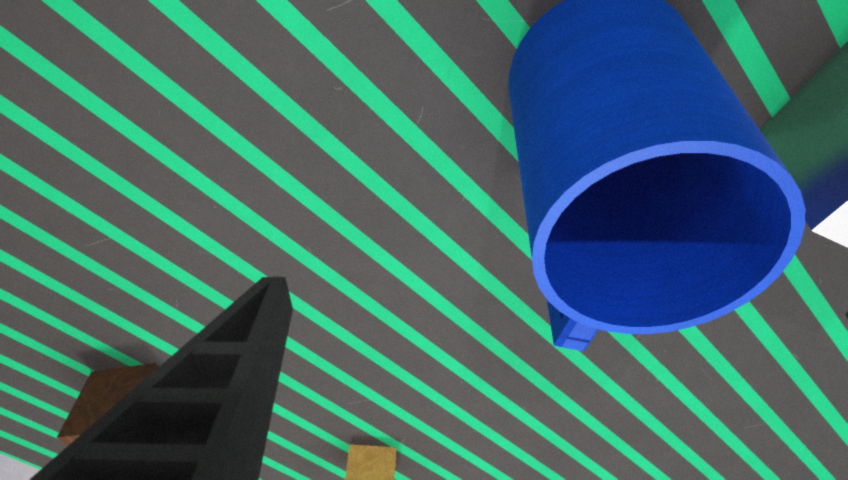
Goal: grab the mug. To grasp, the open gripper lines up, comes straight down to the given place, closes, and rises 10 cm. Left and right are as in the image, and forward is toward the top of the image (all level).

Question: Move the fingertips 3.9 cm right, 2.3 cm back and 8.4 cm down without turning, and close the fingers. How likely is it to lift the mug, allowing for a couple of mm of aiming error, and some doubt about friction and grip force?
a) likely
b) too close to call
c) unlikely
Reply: b

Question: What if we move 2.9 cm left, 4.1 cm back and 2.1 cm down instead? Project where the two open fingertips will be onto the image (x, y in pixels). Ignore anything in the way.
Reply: (208, 344) and (596, 350)
